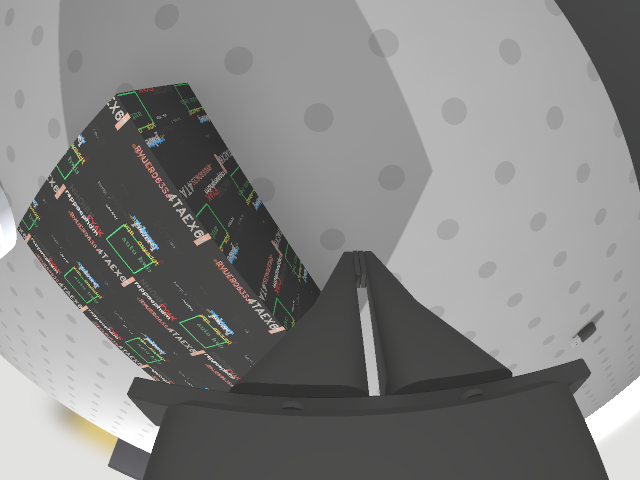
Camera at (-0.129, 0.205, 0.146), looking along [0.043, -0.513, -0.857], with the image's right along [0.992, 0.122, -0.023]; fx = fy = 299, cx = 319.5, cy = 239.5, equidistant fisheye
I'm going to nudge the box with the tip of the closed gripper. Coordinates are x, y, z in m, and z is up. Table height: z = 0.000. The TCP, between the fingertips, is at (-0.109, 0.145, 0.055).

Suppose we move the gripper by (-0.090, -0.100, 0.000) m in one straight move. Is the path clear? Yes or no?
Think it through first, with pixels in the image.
Path of the gripper's tip: (357, 257) to (178, 371)
Height above the table: 0.055 m to 0.055 m
After 0.037 m, a finger hits the box at (271, 314).
Answer: No

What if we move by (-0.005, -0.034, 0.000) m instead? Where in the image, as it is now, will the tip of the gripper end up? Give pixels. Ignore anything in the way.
(331, 319)

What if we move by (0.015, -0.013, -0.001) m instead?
(387, 287)
